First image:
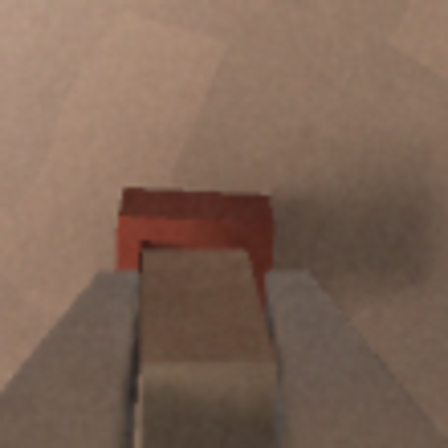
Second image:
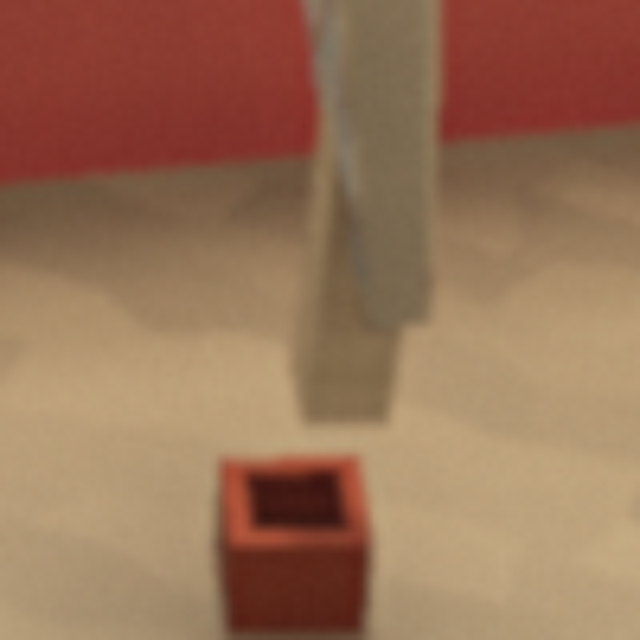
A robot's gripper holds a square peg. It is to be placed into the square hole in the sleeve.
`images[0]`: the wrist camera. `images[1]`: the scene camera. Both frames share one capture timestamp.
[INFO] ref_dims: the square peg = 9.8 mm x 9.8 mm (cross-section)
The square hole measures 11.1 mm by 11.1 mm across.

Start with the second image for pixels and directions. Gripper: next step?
Tilt the square peg's tail end 3° left, pivoting on its tip. Roll it 3° clockwise, as seen from its tail end. Shift the square peg 3.7 mm left. Then push it straight in.
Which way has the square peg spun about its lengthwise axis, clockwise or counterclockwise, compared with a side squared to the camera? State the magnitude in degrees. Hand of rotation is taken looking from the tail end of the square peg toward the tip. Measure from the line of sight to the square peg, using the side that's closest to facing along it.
Can't tell exactly from this view: somewhere between 3° counterclockwise and 32° counterclockwise. A closer look or another angle would help.
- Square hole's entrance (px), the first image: (192, 297)
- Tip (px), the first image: (194, 302)
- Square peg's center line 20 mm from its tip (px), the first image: (201, 365)
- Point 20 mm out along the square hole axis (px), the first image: (190, 362)
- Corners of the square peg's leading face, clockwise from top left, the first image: (141, 250), (246, 249), (246, 353), (142, 354)
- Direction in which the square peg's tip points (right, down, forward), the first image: [-0.04, -0.05, 1.00]
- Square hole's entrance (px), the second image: (296, 499)
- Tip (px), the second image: (338, 396)
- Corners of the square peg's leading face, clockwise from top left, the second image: (288, 369), (375, 369), (389, 424), (301, 424)
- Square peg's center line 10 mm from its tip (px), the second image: (348, 323)
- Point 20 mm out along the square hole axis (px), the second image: (307, 351)
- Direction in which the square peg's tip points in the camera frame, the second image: [-0.10, 0.86, 0.51]
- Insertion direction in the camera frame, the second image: [-0.06, 0.87, 0.48]
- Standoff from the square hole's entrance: 14.0 mm
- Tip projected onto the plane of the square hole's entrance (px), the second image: (330, 499)
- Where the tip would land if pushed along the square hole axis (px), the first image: (195, 261)
